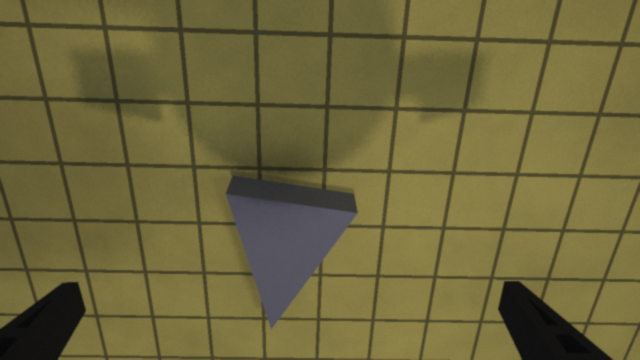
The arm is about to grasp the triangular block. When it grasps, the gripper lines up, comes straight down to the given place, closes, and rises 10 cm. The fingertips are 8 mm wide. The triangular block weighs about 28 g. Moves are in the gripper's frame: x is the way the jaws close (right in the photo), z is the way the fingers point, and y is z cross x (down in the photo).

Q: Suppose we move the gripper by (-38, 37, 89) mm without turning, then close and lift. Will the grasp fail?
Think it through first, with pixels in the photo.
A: Open fingertips: (106, 229) and (326, 228)
Their height above the table: 5 mm
Way in: a finger hits the triangular block at (328, 252).
Answer: Yes

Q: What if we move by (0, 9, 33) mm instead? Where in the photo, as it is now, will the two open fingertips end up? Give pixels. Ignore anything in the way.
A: (137, 247) and (456, 246)
